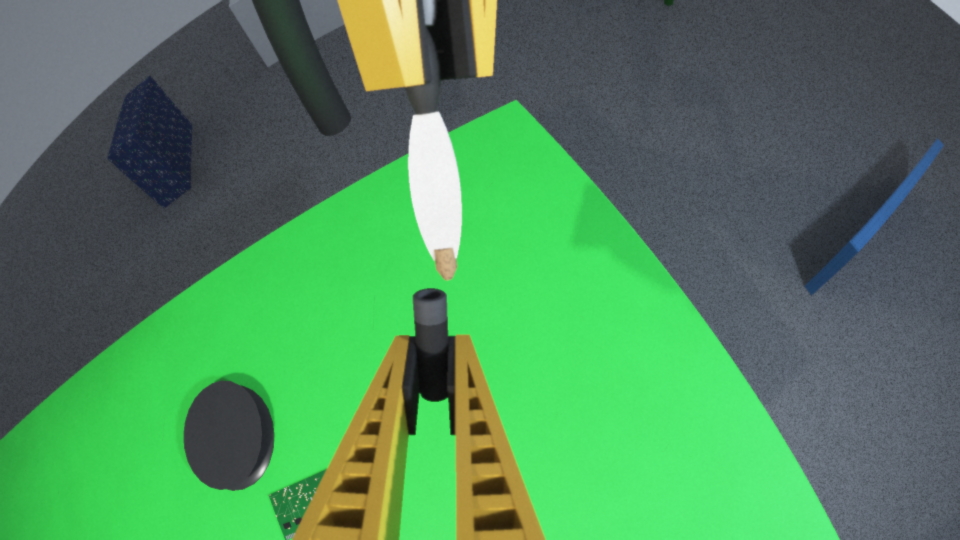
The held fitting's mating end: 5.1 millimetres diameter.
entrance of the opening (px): (429, 294)
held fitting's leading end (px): (448, 278)
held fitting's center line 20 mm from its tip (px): (437, 198)
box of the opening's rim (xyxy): [417, 289, 441, 299]
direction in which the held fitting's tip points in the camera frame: [0.10, 0.90, 0.43]
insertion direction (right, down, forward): [0.01, 0.93, 0.36]
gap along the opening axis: 6 mm
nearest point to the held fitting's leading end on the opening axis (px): (428, 272)
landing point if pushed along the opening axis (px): (448, 300)

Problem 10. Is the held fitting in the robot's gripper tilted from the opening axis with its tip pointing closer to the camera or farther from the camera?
farther

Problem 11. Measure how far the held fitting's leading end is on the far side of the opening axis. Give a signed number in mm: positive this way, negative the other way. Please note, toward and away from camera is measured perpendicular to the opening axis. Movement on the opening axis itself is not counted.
-4

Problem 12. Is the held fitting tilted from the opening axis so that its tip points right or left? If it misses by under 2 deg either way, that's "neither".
right

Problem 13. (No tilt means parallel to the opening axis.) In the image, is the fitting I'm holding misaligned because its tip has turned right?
Yes

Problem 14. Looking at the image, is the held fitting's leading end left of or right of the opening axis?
right
